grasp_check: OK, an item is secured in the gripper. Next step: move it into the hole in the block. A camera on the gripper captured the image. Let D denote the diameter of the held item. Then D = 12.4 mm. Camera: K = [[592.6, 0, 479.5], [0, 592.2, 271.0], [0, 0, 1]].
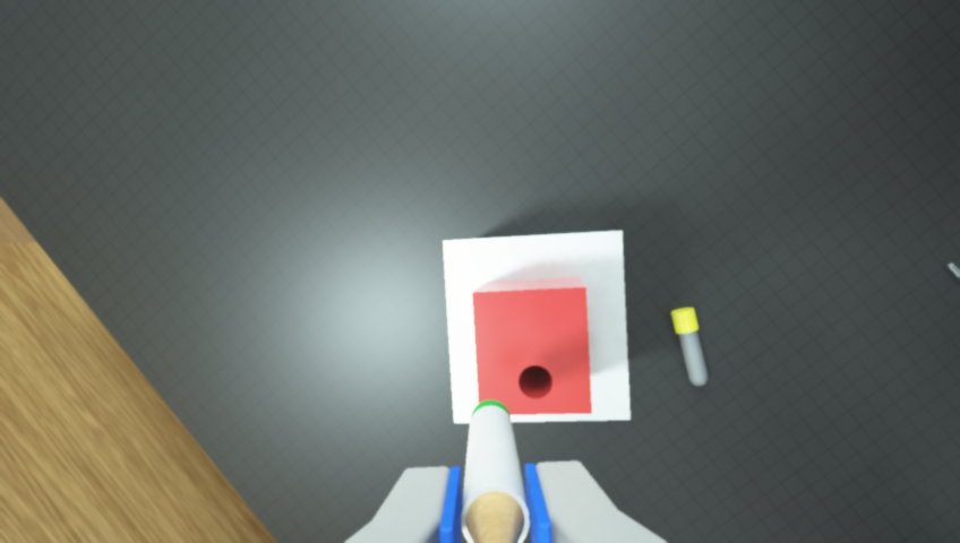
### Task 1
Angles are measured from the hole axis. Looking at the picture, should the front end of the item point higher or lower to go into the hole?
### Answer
higher
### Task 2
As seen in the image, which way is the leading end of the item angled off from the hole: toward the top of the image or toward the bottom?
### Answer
bottom
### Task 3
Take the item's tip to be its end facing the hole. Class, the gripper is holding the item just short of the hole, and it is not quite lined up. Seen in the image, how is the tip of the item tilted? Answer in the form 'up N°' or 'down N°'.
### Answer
down 4°
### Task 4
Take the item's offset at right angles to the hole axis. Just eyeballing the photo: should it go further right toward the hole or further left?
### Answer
It should go further right.
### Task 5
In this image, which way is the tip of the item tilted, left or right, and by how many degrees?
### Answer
Left, 7 degrees
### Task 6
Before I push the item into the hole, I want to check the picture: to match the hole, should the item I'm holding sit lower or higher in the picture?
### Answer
higher
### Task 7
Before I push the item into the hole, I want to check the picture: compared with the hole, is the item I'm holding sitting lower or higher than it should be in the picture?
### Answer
lower
